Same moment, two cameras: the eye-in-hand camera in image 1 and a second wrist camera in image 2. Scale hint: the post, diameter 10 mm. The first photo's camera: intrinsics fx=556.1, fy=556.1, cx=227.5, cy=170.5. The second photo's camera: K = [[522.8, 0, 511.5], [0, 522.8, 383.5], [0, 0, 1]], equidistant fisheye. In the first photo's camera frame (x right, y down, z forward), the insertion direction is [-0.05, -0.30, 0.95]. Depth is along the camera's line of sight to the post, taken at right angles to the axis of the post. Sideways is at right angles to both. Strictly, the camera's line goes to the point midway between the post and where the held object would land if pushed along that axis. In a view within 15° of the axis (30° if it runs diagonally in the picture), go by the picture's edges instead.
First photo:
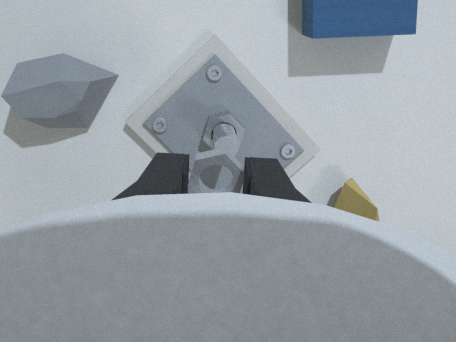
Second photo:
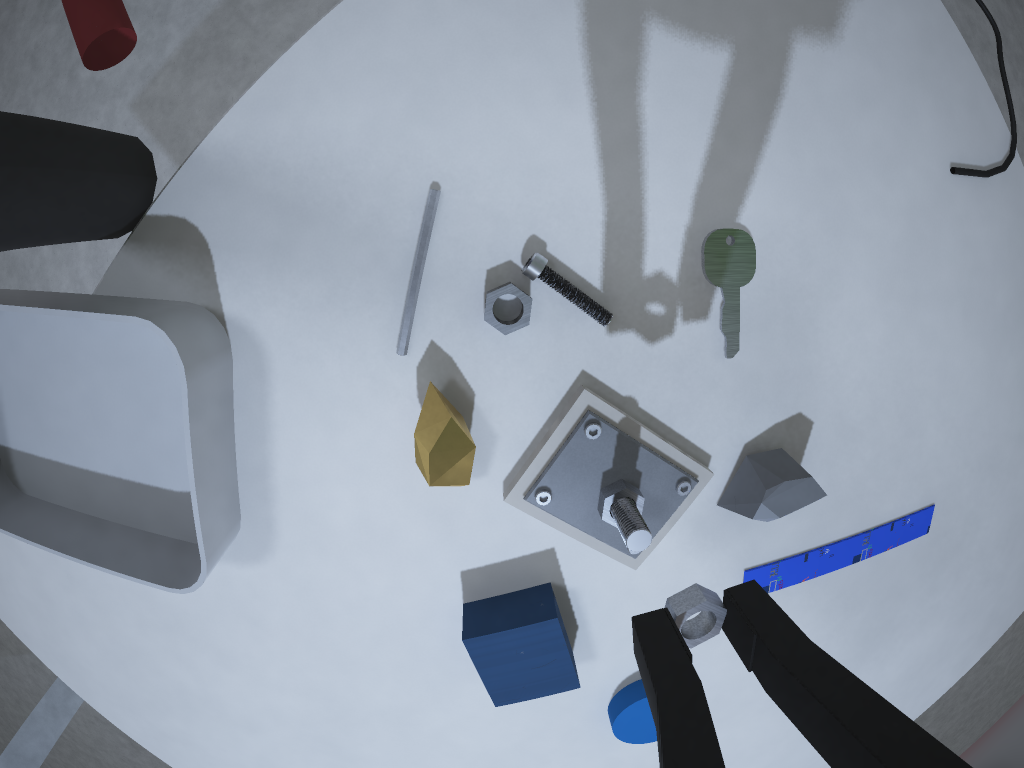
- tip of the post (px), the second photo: (639, 541)
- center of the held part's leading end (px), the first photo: (216, 173)
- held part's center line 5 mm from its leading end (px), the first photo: (216, 178)
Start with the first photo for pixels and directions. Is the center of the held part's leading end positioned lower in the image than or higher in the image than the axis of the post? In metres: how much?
0.0017 m higher
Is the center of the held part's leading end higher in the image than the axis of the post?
yes
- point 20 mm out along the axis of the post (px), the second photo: (655, 574)
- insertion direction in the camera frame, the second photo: [-0.06, -0.27, 0.96]
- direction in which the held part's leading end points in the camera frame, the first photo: [-0.01, -0.29, 0.96]
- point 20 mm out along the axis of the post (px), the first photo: (228, 163)
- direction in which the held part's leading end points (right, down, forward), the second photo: [-0.09, -0.27, 0.96]
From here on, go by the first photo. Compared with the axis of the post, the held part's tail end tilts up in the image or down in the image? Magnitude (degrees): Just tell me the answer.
1° up
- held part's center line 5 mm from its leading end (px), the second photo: (694, 617)
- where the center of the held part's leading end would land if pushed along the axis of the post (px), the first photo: (213, 144)
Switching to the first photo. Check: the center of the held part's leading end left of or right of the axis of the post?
left
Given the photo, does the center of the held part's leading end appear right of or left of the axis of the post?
left
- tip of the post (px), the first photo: (226, 148)
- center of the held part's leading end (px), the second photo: (688, 607)
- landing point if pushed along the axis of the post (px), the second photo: (652, 541)
